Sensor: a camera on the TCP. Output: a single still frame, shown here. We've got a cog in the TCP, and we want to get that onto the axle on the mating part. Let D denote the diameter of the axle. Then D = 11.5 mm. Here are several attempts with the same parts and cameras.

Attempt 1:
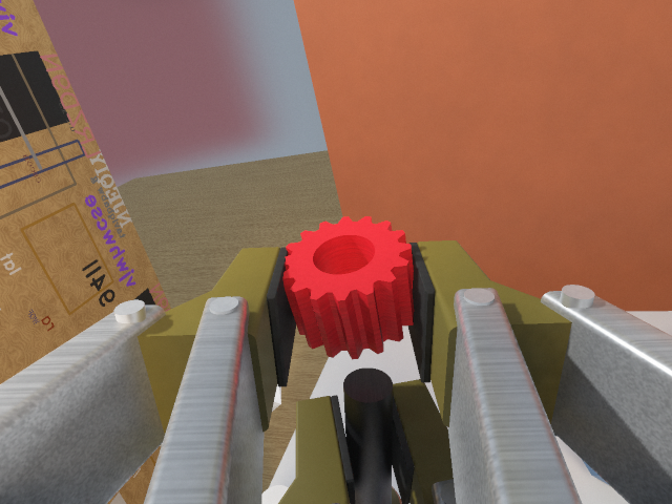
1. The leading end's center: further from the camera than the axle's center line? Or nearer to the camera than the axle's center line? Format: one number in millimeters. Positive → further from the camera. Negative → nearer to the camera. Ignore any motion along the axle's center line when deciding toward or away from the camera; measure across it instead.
4.2
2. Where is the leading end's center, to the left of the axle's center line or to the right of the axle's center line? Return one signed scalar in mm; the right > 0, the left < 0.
-2.3
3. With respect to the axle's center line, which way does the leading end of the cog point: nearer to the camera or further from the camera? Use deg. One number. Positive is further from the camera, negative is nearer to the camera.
12
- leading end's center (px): [355, 310]
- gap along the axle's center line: 17.5 mm

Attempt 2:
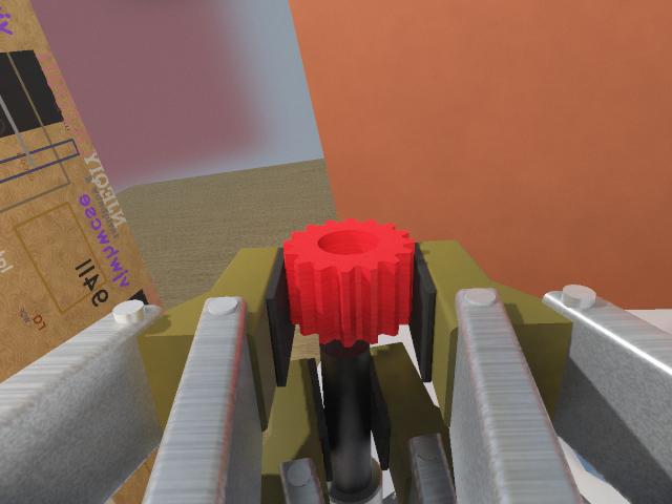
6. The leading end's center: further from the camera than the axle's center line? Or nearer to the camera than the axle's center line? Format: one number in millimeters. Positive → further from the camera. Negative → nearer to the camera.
0.9
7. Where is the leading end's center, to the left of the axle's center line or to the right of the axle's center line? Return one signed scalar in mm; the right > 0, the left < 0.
1.7
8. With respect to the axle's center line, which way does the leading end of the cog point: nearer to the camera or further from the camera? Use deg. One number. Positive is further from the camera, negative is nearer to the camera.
0
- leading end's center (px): [350, 309]
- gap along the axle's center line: 8.1 mm

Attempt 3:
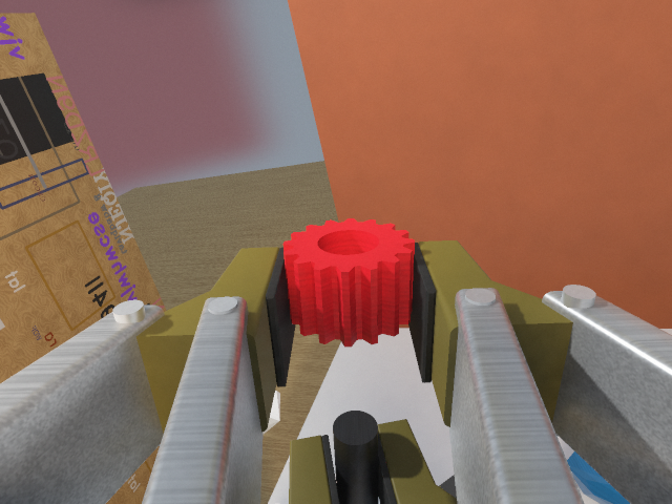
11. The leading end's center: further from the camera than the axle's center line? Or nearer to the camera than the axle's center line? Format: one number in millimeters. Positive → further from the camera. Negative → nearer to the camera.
0.0
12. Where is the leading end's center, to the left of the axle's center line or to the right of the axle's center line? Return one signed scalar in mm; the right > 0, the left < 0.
0.0
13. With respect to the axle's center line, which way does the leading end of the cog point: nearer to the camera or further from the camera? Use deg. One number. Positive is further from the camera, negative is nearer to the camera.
0
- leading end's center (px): [350, 309]
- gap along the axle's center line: 34.9 mm

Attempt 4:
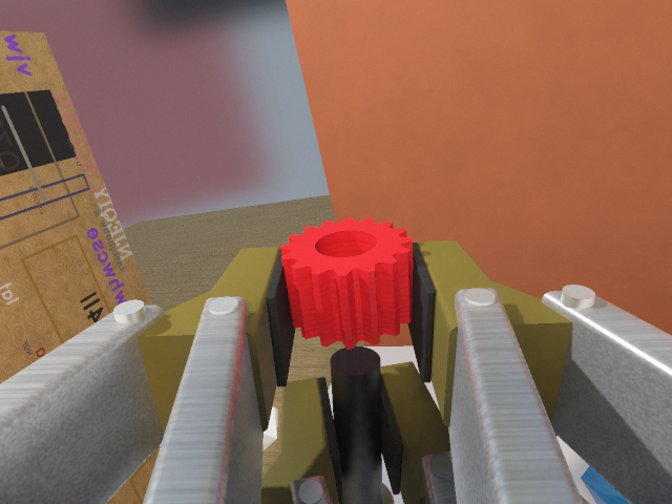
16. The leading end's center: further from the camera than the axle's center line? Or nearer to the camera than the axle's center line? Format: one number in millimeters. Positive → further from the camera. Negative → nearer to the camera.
1.7
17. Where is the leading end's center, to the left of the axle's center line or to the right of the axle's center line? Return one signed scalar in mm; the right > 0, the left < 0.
-0.3
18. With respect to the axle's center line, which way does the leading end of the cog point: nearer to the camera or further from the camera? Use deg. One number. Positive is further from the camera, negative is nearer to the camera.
6
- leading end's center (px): [352, 309]
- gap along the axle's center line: 11.8 mm

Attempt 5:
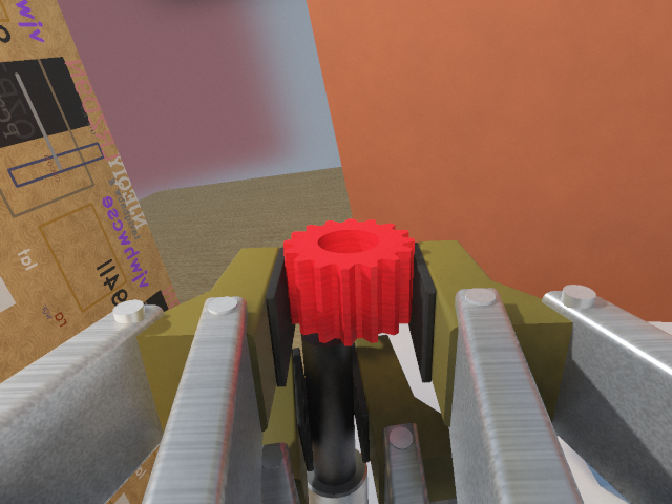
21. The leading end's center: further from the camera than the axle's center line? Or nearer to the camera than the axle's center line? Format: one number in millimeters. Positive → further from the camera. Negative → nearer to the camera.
-1.0
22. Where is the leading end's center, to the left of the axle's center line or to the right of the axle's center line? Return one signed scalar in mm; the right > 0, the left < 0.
5.8
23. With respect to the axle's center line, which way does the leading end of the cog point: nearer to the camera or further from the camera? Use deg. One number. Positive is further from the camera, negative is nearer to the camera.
0
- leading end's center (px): [350, 309]
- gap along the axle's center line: 6.1 mm

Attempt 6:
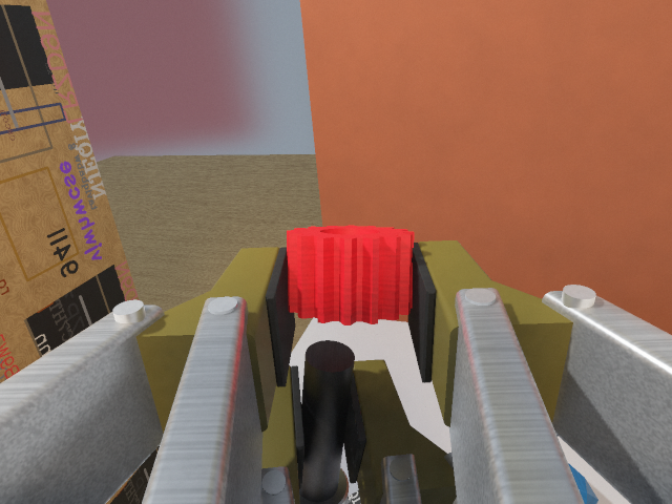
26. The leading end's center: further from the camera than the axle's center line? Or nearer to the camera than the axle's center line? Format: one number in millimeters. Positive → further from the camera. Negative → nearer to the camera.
0.3
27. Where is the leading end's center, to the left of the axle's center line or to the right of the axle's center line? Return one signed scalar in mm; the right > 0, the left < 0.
3.0
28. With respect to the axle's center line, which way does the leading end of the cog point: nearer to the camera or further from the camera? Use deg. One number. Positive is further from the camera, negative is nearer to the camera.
-16
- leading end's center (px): [349, 306]
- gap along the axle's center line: 13.5 mm

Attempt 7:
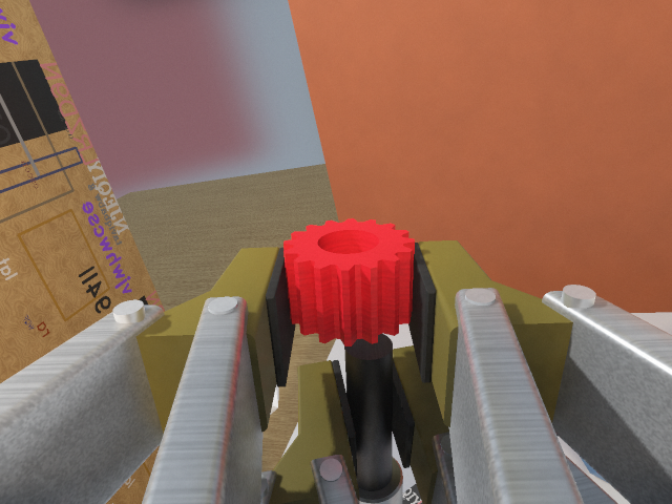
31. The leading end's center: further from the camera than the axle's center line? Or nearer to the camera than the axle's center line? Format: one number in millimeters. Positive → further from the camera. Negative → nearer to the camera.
-3.1
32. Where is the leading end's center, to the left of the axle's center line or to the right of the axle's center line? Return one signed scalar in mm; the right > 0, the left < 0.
-3.8
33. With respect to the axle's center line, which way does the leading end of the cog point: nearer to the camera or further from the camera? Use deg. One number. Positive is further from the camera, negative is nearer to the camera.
0
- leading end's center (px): [350, 309]
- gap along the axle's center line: 11.7 mm

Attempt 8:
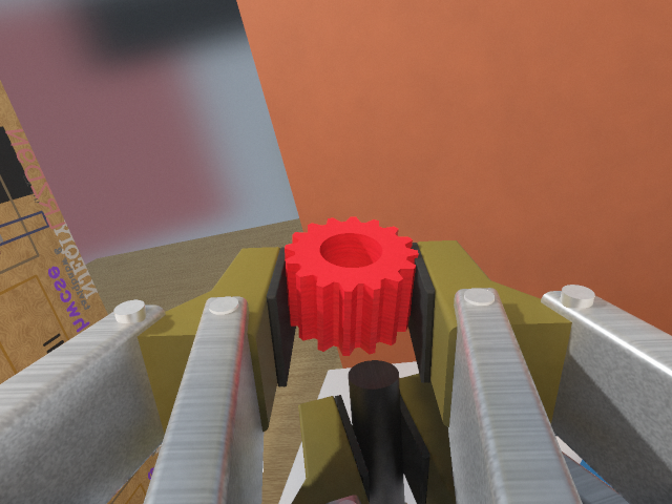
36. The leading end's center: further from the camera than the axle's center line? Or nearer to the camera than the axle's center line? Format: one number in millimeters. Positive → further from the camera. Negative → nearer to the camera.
3.3
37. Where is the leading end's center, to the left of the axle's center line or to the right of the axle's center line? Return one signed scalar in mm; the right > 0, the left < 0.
-4.4
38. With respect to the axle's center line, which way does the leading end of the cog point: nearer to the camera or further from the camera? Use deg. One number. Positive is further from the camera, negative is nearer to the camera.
16
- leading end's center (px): [349, 310]
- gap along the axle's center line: 14.3 mm
